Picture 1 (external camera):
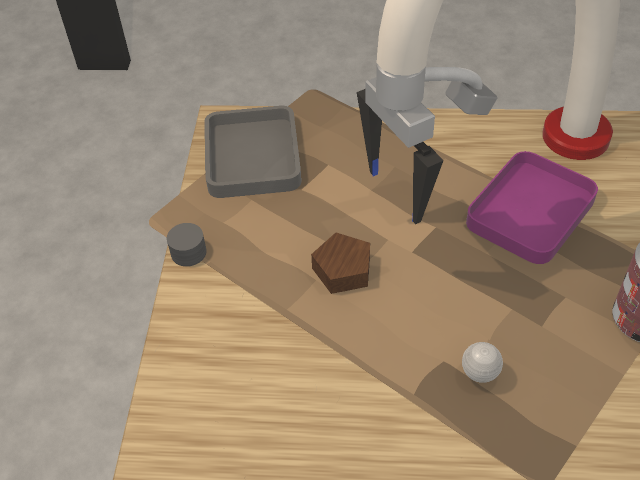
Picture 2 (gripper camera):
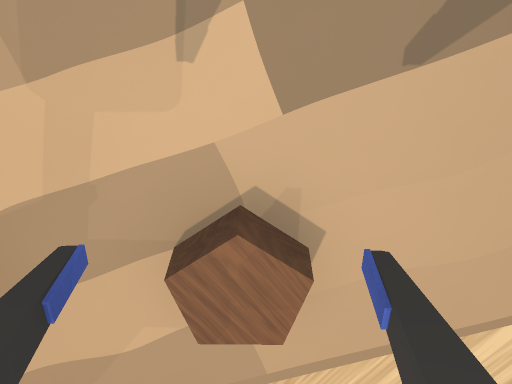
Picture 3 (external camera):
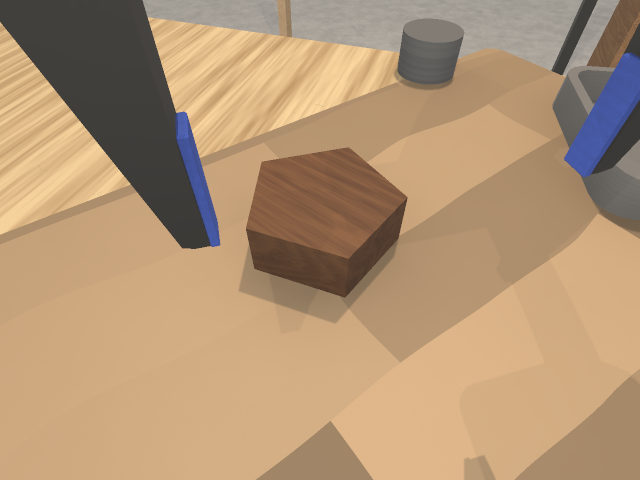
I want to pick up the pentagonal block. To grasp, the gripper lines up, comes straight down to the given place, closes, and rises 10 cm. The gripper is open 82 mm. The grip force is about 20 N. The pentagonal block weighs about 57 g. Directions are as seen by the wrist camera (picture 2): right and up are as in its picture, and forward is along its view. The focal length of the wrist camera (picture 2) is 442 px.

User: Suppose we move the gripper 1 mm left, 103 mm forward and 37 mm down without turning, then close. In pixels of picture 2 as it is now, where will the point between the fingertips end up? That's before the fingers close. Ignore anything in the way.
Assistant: (237, 297)

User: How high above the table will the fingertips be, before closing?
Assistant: 14 mm

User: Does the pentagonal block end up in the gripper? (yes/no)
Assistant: yes

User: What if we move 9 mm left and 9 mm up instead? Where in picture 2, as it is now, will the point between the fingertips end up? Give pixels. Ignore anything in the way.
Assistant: (194, 227)

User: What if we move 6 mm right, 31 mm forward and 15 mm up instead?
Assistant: (247, 203)

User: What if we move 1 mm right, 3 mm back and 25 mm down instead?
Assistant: (227, 344)

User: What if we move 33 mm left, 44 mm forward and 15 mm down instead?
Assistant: (148, 278)
